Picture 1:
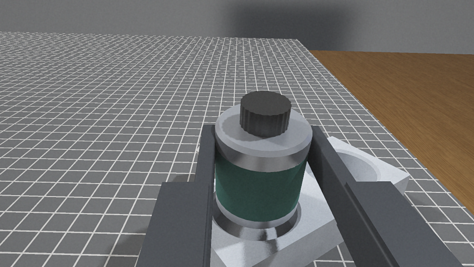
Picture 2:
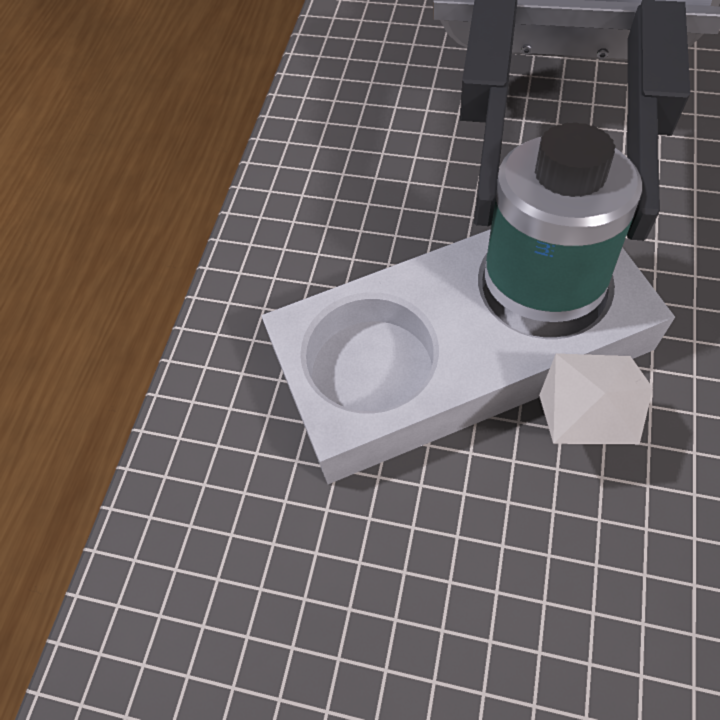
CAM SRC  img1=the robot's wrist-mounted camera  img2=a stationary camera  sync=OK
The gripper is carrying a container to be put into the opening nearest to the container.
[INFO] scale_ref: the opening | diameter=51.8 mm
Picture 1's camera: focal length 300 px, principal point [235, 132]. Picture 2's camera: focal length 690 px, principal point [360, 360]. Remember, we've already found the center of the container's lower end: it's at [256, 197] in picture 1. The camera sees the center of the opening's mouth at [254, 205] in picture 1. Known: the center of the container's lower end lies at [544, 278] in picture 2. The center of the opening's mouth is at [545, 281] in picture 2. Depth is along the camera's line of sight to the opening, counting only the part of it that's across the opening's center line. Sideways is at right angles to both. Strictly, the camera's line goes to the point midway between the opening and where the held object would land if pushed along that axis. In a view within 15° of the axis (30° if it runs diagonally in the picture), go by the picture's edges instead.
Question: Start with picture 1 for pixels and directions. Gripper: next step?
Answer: Swing the container's top 8 deg away from the camera, pivoting on its bottom. Shift the container 2 mm towards the camera. Then slide it straight in.

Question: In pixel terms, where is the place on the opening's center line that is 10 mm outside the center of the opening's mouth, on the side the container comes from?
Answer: [255, 192]

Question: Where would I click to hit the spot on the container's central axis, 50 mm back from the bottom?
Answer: [263, 128]

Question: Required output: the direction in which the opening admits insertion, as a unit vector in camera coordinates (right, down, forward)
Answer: [-0.02, 0.89, 0.45]

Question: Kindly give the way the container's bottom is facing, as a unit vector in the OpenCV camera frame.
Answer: [-0.03, 0.82, 0.57]

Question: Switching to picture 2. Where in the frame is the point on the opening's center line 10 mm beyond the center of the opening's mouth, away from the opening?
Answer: [549, 267]

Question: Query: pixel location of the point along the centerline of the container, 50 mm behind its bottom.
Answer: [568, 181]

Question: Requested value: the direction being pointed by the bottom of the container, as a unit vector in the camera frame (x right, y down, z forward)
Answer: [0.05, 0.59, 0.81]

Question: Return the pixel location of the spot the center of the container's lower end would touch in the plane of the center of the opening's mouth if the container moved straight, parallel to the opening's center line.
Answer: [542, 285]

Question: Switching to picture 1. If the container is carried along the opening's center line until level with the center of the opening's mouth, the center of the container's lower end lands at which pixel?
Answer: [255, 203]
